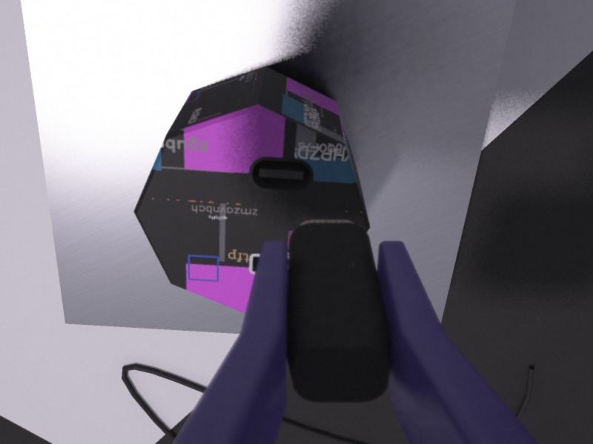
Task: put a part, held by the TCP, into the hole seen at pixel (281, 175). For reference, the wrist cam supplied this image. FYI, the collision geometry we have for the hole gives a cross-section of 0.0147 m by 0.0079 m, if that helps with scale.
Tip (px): (327, 233)
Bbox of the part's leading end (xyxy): [296, 219, 358, 247]
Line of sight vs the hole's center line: 24°
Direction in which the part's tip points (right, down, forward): [0.00, -0.47, 0.88]
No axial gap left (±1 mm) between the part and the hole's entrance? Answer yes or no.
No
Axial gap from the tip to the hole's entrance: 22 mm
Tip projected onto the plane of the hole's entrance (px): (323, 191)
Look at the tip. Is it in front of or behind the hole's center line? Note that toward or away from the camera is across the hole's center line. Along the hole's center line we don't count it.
Behind
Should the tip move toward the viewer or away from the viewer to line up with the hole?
Toward
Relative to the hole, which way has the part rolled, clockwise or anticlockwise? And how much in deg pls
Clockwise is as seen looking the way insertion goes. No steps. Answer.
Anticlockwise, 4°
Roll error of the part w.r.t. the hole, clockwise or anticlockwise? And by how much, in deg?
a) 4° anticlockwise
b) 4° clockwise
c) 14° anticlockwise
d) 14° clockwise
a
